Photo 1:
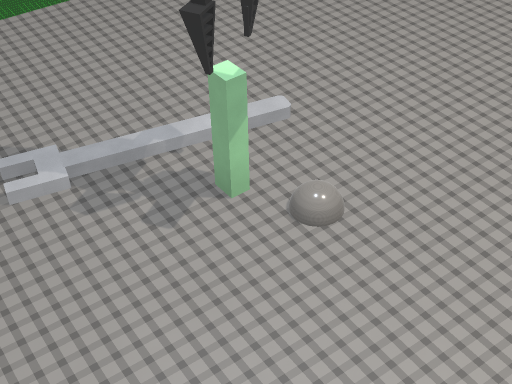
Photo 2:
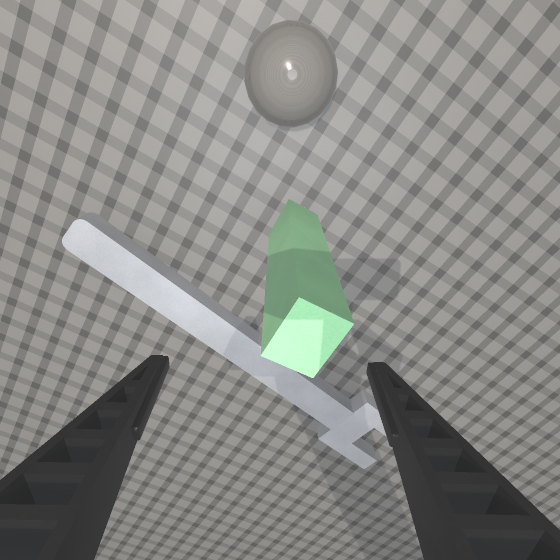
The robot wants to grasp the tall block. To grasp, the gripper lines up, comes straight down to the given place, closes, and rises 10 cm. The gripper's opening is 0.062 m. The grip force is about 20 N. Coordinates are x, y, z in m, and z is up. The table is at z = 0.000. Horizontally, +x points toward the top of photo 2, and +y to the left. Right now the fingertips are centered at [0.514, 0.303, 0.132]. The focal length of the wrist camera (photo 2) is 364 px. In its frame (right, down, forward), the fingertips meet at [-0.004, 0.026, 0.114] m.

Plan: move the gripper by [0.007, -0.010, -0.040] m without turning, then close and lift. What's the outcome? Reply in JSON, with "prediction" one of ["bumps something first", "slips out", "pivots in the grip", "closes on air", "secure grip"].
{"prediction": "secure grip"}
